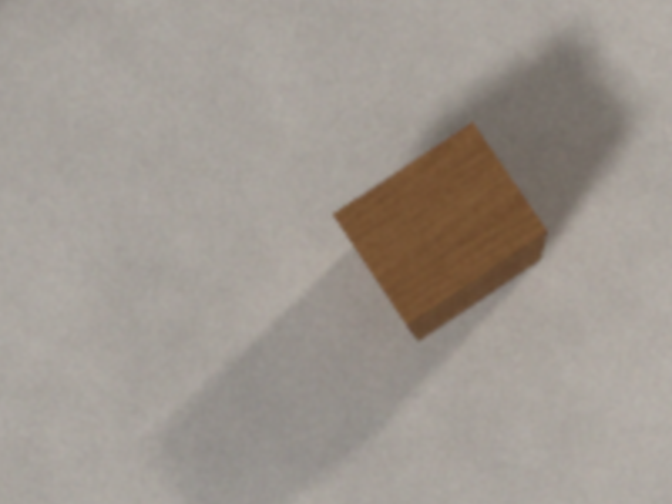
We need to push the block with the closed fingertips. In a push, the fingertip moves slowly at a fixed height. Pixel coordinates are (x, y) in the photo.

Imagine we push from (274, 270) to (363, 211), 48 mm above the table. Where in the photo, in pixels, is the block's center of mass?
(443, 238)

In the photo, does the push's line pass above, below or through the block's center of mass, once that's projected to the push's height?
Above it

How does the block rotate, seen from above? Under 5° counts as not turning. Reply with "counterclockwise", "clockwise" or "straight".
clockwise
